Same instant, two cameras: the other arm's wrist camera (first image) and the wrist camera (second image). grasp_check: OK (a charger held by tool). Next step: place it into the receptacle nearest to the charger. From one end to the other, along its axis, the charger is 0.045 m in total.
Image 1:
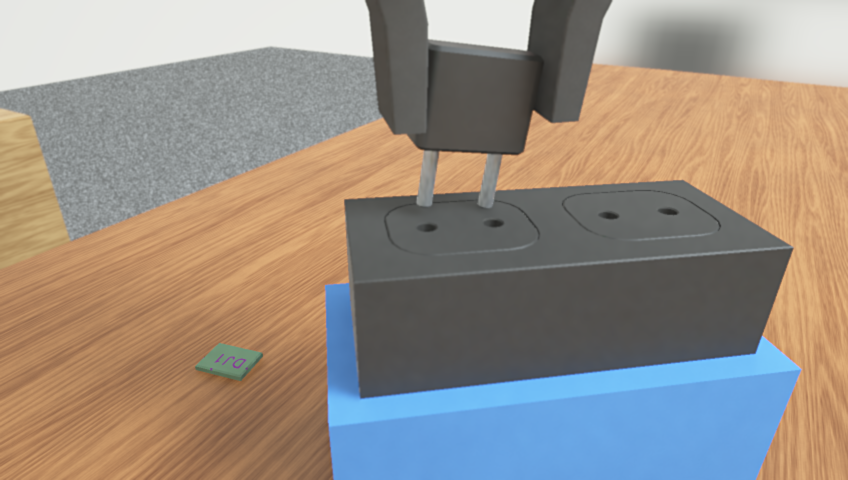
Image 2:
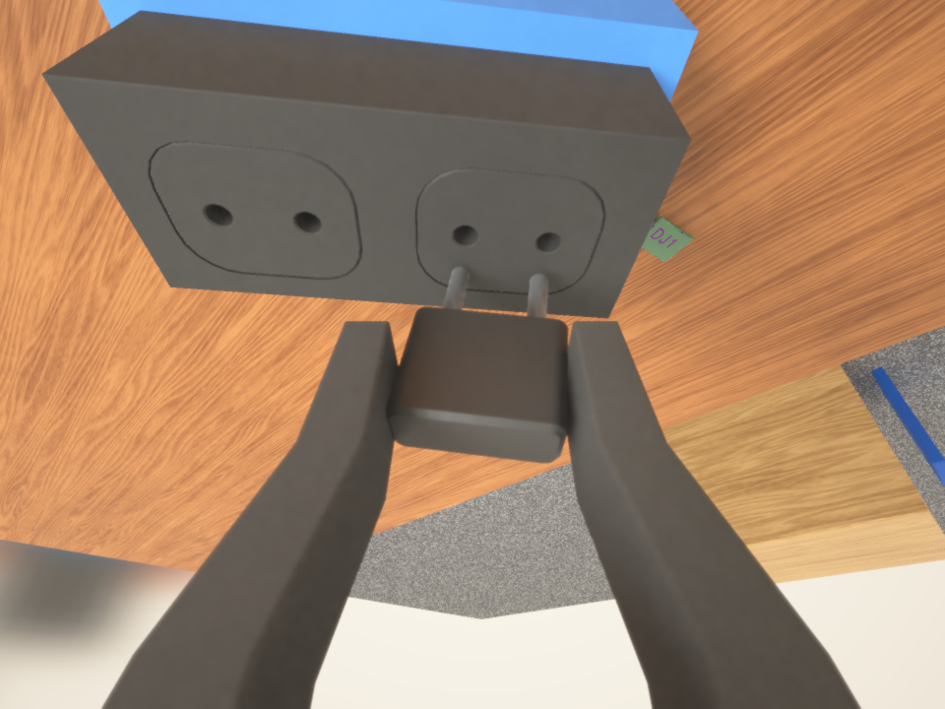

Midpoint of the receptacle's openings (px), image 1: (460, 224)
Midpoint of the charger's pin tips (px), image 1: (454, 205)
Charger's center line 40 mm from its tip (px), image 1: (479, 65)
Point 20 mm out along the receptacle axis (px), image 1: (463, 155)
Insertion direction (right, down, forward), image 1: [-0.01, 0.89, 0.46]
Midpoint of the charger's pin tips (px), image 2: (499, 276)
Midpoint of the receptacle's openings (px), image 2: (507, 240)
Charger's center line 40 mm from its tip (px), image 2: (476, 418)
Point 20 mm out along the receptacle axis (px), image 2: (510, 303)
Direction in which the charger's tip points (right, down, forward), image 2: [0.13, -0.76, 0.63]
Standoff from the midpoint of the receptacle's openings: 1.6 mm
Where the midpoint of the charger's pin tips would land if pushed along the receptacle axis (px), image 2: (499, 271)
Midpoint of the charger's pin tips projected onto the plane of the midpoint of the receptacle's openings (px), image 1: (454, 210)
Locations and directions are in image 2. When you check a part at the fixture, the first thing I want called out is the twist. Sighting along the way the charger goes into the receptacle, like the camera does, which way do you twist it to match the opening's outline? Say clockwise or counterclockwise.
clockwise
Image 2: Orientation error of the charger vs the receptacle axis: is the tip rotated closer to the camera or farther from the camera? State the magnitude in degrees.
Farther, 1°
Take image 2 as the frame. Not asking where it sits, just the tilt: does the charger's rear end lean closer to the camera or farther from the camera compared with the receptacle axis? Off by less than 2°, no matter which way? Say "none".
none
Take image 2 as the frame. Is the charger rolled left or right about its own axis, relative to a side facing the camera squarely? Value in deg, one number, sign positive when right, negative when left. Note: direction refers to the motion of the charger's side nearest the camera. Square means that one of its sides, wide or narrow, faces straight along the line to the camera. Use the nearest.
-5
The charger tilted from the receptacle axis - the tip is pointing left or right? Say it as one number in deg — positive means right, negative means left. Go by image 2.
+7
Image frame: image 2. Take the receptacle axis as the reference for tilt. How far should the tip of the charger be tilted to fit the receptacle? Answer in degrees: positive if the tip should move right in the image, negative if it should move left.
-7°
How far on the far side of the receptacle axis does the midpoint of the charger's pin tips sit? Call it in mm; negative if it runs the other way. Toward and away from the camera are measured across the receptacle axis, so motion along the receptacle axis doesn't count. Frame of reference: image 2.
+9.3
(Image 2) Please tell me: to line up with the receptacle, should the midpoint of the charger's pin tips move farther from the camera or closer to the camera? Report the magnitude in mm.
Closer, 9.3 mm
